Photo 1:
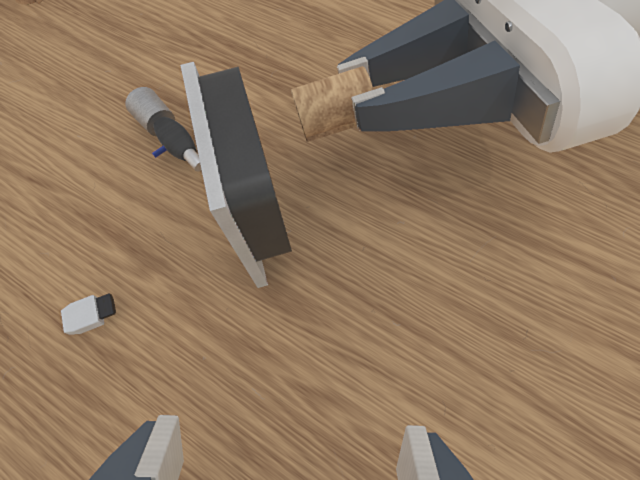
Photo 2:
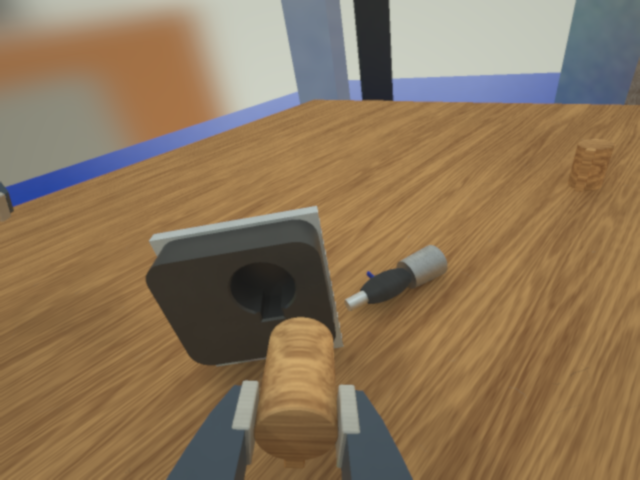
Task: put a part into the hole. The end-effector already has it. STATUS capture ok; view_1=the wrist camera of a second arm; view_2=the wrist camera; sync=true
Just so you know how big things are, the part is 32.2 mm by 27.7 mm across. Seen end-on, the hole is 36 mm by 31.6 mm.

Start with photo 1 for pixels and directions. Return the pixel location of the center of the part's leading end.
(298, 114)
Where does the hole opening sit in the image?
(258, 134)
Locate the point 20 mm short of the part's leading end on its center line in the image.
(331, 103)
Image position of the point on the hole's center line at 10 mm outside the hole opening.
(276, 129)
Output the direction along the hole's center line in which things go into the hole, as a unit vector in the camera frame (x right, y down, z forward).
[-0.96, 0.28, -0.07]
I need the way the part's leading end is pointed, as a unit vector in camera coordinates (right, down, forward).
[-0.96, 0.29, 0.04]
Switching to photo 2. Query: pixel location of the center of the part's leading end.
(301, 341)
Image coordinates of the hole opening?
(262, 290)
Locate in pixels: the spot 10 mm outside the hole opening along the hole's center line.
(260, 304)
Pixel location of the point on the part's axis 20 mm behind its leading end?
(299, 379)
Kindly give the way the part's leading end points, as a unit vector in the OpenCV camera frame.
[-0.01, -0.45, 0.89]
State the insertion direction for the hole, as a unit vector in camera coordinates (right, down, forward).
[-0.05, -0.54, 0.84]
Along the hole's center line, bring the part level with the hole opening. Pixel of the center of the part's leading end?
(301, 301)
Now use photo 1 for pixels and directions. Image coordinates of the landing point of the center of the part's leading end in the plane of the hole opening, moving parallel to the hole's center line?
(255, 125)
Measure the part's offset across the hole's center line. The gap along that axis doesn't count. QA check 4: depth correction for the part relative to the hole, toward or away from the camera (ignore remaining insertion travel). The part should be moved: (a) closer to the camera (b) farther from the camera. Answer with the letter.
a
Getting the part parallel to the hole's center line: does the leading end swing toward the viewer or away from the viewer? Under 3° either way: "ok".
toward
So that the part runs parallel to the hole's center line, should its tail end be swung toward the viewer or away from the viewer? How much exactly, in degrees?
away, 6°
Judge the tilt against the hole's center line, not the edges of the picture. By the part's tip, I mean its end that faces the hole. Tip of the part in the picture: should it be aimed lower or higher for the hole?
higher
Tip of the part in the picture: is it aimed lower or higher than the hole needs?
lower
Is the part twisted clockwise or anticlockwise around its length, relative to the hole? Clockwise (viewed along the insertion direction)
clockwise
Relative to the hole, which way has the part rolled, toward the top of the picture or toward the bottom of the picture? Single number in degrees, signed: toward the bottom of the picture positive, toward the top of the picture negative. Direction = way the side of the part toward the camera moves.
-14
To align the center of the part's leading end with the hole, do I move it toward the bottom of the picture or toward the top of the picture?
down
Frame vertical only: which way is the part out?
Toward the top
